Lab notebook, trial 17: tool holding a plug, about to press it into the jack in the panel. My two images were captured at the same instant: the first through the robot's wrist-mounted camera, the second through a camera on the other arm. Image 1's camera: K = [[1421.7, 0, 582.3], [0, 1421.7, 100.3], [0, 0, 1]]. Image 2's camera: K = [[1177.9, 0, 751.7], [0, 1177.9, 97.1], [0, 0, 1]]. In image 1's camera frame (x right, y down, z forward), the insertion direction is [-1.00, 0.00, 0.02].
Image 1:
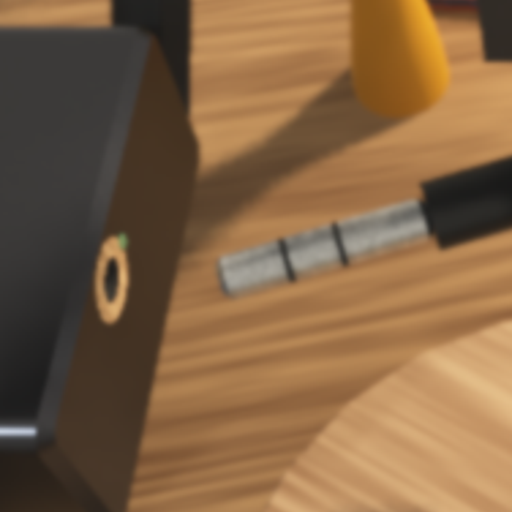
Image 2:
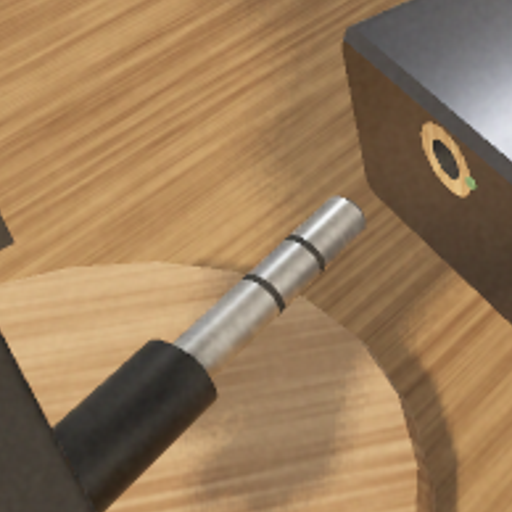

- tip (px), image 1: [220, 280]
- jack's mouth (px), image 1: [111, 279]
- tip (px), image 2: [351, 210]
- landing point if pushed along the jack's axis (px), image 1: [111, 279]
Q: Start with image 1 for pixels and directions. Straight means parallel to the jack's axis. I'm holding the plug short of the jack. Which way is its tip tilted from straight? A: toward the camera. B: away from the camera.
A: A
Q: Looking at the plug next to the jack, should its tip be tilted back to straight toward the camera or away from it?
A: Its tip should be tilted back away from the camera.
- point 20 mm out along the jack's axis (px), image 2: [318, 228]
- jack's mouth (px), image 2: [446, 159]
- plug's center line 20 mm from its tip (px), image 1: [361, 237]
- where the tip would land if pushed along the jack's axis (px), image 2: [446, 159]
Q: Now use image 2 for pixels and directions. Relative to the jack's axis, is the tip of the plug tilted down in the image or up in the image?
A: up
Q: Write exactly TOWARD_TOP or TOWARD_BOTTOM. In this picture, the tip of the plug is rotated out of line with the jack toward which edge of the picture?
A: TOWARD_TOP
